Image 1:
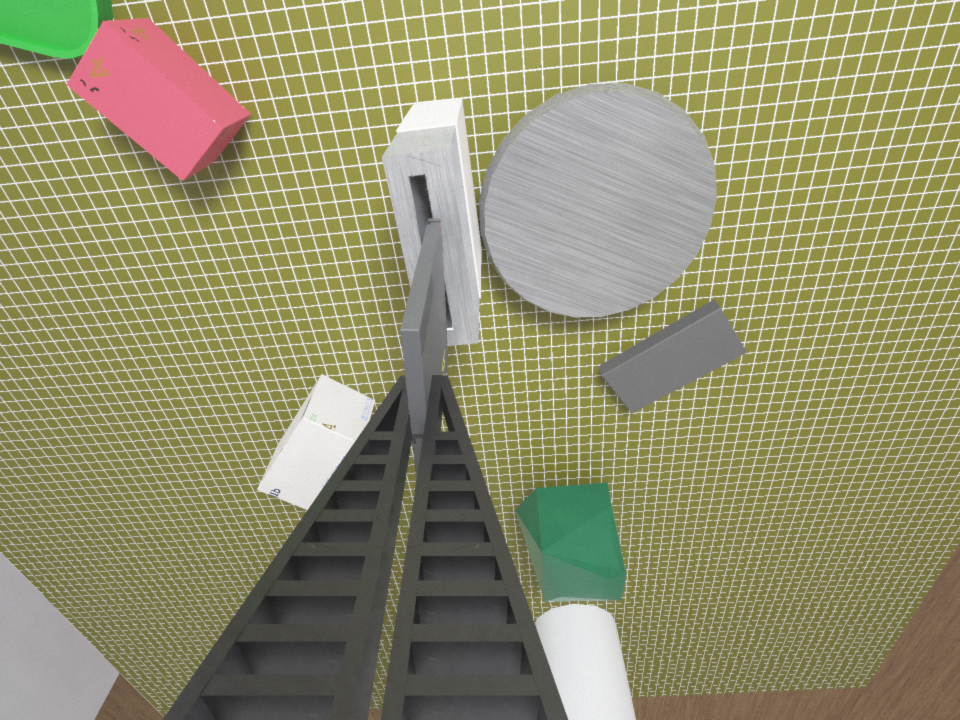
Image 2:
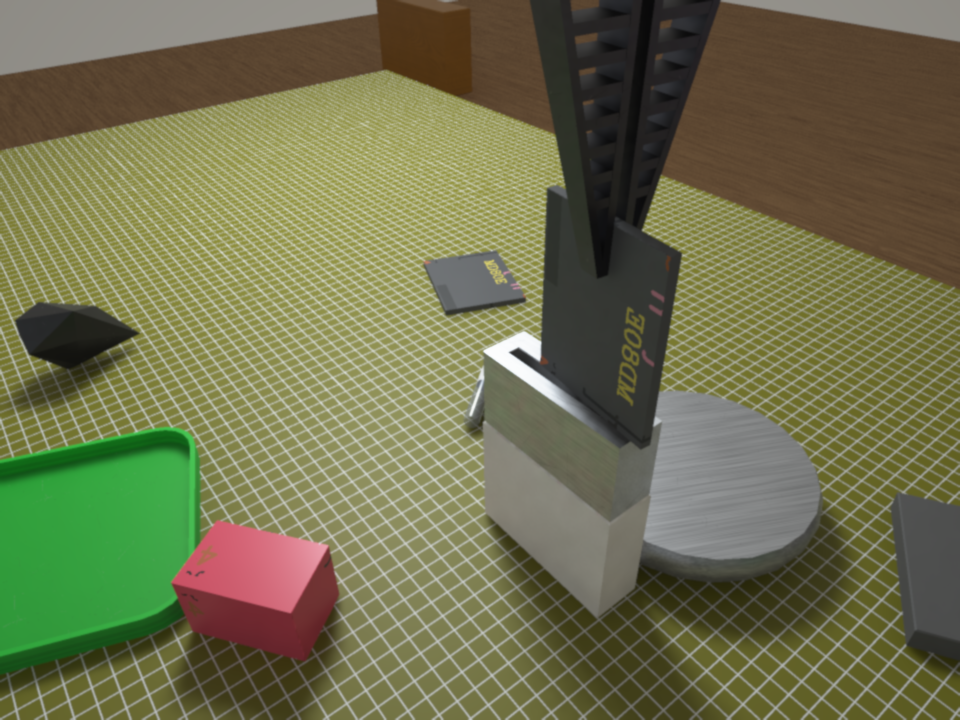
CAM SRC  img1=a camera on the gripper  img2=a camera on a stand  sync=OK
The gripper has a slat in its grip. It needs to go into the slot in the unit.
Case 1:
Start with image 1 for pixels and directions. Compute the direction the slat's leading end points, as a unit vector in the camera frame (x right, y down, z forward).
[0.00, -0.57, 0.82]

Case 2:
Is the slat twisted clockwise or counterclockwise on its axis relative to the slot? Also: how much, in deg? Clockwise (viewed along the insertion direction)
6.7° clockwise

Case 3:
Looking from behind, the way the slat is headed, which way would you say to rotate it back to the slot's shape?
Counterclockwise.

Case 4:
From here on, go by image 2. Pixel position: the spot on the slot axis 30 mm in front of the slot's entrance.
(568, 317)

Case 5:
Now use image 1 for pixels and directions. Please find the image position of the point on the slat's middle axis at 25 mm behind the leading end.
(433, 328)

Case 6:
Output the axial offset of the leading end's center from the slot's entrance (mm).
0.2

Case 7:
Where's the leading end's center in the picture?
(439, 293)

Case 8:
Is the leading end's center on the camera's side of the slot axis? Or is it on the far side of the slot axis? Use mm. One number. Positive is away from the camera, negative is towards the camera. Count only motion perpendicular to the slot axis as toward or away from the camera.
13.0

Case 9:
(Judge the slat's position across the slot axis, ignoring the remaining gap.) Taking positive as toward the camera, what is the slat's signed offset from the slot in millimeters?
-13.0 mm

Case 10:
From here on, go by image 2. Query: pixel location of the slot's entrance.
(564, 384)

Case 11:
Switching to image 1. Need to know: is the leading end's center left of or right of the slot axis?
Right

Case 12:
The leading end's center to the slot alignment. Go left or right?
Left

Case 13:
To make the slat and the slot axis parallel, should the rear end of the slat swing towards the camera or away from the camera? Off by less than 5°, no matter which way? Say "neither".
neither

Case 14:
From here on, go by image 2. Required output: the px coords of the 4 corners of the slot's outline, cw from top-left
(508, 352), (518, 347), (627, 420), (617, 427)

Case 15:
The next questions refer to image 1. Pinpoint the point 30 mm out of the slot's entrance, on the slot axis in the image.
(424, 299)

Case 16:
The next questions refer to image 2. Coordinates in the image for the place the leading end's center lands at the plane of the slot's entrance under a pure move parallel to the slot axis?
(591, 402)

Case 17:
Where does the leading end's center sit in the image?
(591, 401)

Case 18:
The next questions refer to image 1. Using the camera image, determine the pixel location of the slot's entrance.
(432, 259)

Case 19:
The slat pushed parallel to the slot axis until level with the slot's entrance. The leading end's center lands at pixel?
(439, 293)
